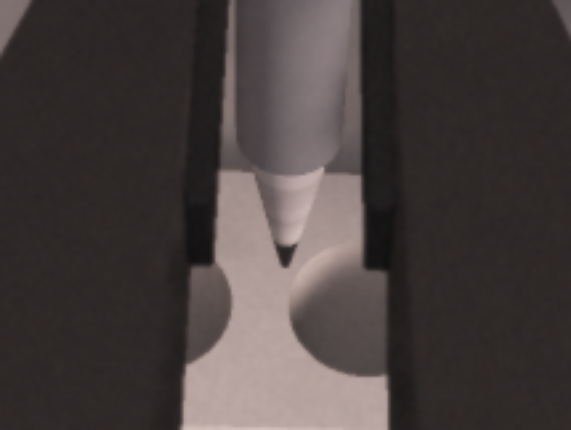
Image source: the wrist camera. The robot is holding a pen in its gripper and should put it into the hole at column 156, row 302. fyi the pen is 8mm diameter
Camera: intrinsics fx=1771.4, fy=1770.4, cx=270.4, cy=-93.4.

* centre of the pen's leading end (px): (285, 263)
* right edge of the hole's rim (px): (232, 302)
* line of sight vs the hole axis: 30°
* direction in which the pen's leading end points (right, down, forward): [-0.01, 0.70, 0.72]
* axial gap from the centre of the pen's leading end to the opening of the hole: 0.11 cm
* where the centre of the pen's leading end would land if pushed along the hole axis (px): (284, 270)
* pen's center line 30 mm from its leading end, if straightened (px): (296, 34)
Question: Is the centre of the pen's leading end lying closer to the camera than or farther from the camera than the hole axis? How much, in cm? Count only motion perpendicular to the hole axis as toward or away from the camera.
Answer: farther, 0.29 cm
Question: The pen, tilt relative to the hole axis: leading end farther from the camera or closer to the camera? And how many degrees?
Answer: closer, 1°
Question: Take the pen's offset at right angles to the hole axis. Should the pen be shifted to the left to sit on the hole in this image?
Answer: Yes
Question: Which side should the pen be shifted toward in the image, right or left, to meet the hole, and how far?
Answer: Left, 10.5 mm
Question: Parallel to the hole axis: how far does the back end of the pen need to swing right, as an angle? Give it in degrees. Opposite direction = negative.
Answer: 1
